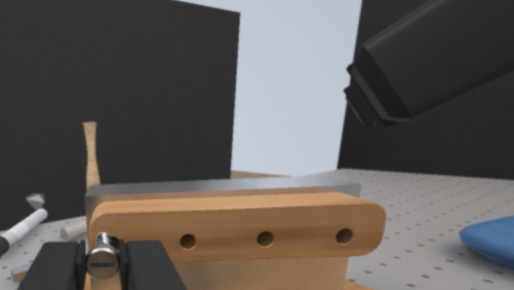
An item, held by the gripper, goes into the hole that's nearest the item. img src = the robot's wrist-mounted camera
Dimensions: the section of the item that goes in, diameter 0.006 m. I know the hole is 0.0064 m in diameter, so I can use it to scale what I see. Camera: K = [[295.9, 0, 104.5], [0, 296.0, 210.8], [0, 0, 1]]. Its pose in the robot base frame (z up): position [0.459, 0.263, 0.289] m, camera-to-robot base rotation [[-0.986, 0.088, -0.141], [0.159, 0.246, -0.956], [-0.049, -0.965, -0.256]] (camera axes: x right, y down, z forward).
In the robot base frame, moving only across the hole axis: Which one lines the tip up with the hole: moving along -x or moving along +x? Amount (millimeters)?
3.7 mm -x
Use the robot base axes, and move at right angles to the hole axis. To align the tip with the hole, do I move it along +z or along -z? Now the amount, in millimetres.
2.6 mm -z
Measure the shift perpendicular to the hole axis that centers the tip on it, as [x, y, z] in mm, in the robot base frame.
[-3.7, 0.7, -2.6]
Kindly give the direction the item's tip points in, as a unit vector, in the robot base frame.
[-0.16, -0.99, -0.01]
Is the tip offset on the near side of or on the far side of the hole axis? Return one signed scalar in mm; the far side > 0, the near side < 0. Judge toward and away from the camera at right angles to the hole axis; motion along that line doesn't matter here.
-2.1
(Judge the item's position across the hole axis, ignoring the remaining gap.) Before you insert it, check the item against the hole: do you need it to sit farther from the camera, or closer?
Farther
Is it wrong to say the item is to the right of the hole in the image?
Yes
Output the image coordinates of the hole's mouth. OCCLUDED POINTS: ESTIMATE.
(112, 244)
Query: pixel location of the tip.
(103, 239)
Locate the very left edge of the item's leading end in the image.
(95, 238)
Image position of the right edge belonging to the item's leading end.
(110, 239)
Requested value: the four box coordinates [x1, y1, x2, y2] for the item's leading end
[95, 232, 110, 245]
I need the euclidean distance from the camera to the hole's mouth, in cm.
12.1 cm
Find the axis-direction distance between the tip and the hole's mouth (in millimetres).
0.3
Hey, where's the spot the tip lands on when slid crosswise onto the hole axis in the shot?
(112, 244)
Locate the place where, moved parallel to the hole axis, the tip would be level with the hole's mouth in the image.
(103, 238)
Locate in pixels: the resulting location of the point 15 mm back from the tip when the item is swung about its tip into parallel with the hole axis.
(101, 253)
